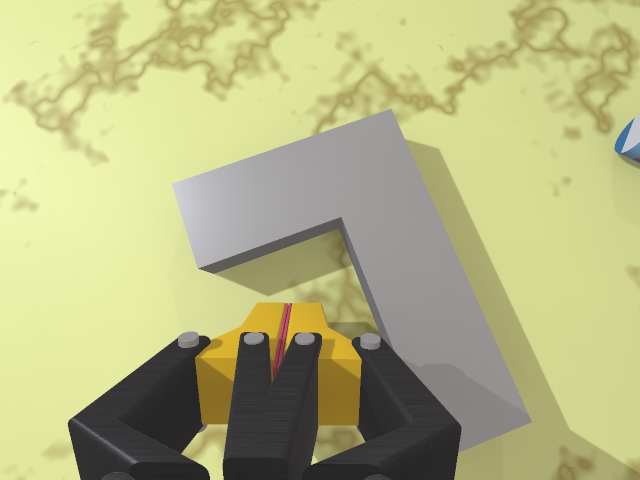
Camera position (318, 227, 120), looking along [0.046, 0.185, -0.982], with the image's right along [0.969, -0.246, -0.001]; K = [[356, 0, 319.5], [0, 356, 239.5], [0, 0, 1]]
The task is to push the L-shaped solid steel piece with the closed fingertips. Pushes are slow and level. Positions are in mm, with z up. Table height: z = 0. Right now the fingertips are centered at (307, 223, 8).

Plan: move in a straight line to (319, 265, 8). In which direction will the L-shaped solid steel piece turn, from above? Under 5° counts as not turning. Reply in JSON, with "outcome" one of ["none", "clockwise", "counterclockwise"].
{"outcome": "clockwise"}

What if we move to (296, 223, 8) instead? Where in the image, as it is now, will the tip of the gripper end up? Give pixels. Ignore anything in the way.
(253, 339)

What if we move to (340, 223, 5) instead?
(390, 303)
